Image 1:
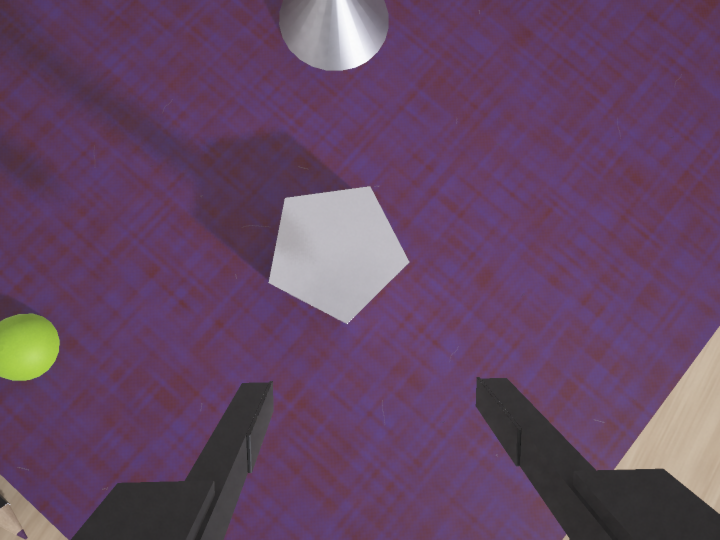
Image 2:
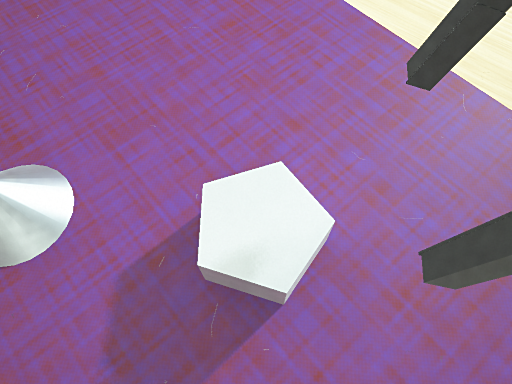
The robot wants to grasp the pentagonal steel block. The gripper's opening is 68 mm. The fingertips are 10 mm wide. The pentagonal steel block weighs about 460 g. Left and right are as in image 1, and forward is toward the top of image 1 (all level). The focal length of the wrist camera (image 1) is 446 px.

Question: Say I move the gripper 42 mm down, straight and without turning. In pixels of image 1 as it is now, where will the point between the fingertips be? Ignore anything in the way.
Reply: [368, 379]

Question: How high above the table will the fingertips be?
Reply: 20 mm

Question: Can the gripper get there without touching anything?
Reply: Yes

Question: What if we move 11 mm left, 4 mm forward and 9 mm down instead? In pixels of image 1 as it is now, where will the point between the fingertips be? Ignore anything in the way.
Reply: [341, 379]

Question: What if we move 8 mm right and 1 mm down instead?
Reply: [398, 392]

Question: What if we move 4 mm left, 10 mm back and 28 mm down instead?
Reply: [361, 409]

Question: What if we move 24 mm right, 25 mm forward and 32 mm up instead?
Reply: [469, 316]
